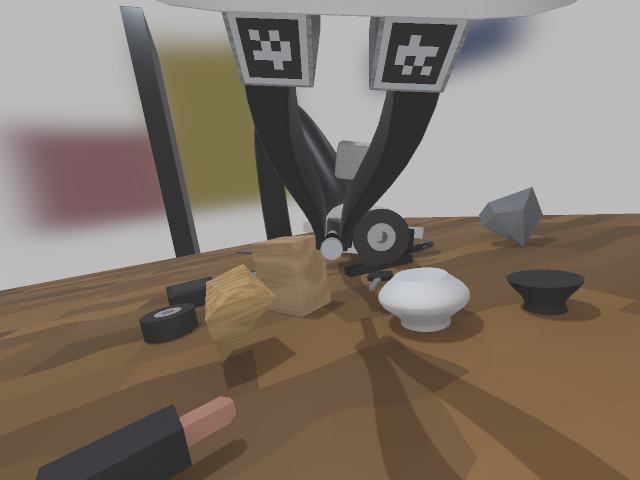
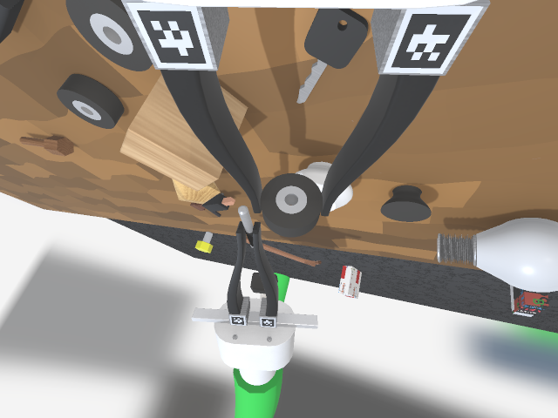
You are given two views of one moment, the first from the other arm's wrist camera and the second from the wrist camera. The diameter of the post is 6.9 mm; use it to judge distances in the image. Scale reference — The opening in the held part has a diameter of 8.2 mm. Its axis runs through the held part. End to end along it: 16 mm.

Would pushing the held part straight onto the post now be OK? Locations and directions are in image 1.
Not yet. Move the held part 32.5 mm to the left and 1.2 mm toward the top of the picture. Then guide it straight on.

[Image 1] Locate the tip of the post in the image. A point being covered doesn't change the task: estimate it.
[332, 235]

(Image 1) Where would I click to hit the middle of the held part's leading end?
[381, 237]

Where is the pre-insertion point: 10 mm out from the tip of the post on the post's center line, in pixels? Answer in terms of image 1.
[332, 234]

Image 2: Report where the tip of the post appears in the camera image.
[242, 209]

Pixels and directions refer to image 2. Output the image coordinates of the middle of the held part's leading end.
[290, 210]

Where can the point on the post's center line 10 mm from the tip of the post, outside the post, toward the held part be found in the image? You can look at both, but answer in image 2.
[240, 202]

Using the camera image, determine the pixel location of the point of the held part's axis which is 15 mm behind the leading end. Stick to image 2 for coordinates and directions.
[291, 200]

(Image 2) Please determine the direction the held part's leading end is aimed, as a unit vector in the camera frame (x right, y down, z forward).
[0.02, 0.42, 0.91]

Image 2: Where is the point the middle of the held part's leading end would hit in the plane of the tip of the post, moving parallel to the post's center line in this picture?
[290, 212]

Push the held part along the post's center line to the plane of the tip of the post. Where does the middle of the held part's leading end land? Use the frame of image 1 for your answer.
[382, 237]

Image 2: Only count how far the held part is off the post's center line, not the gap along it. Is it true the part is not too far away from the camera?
Yes

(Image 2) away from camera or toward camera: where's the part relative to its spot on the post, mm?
toward camera, 7.7 mm

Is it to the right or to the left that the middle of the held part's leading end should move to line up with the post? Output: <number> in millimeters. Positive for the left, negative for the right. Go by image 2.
31.6
